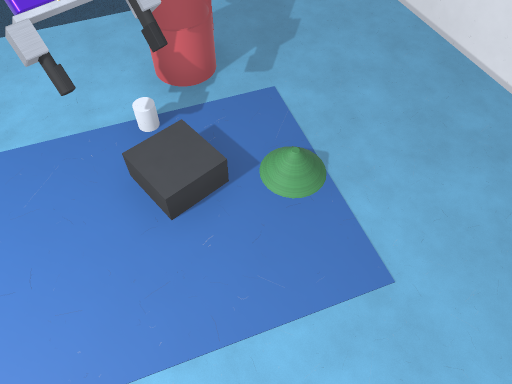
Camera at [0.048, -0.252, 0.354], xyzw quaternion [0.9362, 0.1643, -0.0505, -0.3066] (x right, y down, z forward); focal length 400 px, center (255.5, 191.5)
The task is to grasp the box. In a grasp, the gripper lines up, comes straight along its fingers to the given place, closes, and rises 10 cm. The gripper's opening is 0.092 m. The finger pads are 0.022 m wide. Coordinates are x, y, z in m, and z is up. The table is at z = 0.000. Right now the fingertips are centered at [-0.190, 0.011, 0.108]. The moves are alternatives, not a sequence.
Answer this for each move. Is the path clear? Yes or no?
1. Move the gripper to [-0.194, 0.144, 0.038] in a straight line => No
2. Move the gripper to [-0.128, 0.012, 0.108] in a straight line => Yes
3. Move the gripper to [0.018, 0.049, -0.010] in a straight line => No
